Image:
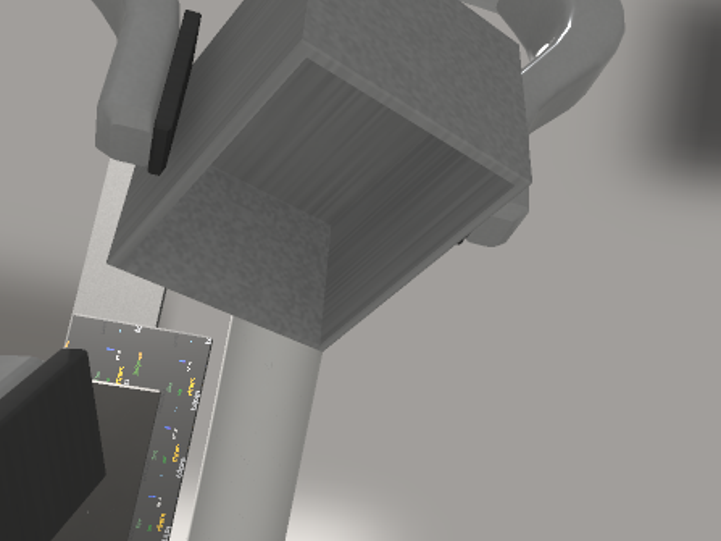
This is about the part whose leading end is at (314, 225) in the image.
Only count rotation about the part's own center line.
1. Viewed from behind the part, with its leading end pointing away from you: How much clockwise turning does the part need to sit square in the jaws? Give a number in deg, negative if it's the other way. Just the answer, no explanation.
20
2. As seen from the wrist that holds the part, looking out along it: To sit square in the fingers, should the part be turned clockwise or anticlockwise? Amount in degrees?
20° clockwise
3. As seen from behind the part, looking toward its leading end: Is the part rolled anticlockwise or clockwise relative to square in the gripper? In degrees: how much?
20° anticlockwise
